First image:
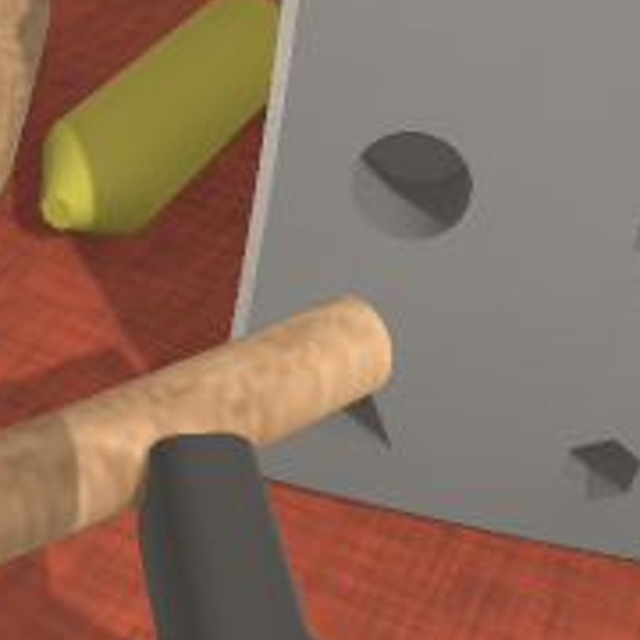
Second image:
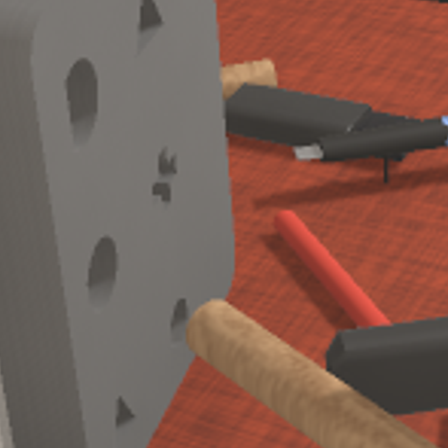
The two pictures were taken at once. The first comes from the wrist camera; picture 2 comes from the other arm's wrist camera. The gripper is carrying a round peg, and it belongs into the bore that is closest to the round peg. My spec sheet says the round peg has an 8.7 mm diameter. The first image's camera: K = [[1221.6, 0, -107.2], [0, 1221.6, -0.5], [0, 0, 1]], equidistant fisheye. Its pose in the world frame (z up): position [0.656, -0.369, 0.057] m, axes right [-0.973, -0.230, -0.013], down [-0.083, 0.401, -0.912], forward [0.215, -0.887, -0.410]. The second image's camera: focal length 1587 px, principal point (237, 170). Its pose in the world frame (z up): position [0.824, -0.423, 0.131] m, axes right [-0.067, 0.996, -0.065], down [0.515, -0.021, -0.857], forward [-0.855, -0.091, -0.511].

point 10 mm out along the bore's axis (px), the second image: (165, 281)
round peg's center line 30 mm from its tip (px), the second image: (337, 418)
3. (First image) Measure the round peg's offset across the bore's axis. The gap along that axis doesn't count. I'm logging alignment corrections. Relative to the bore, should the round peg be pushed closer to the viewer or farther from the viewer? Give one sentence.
It should be pushed closer to the viewer.
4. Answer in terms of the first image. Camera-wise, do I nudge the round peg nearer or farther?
nearer
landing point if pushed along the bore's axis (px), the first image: (383, 235)
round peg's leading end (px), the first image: (358, 341)
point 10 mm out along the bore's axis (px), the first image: (399, 246)
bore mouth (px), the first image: (411, 187)
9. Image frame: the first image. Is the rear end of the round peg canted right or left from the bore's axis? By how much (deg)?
left, 36°
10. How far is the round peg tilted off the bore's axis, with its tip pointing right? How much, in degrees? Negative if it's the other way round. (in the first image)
36
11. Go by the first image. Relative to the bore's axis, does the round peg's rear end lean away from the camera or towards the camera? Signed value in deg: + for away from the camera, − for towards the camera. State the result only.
-4
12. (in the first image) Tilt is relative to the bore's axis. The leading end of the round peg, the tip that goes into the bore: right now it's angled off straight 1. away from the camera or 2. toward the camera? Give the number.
1
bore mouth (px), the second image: (102, 273)
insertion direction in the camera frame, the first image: [0.45, -0.37, 0.81]
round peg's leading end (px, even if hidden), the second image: (207, 325)
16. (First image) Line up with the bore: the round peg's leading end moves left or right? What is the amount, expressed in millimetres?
right, 2 mm
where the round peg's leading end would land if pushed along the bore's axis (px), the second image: (103, 311)
